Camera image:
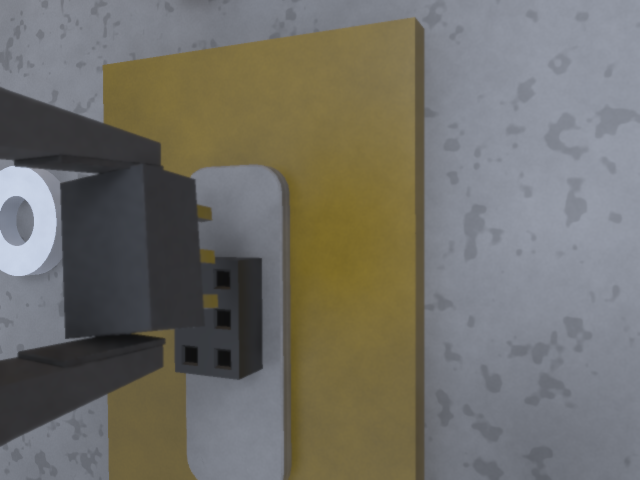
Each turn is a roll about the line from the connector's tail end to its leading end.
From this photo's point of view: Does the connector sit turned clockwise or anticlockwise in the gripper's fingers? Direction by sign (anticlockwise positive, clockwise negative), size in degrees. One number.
8
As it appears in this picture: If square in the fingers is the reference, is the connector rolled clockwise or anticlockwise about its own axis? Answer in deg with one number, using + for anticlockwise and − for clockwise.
8
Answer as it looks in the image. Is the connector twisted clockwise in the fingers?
no
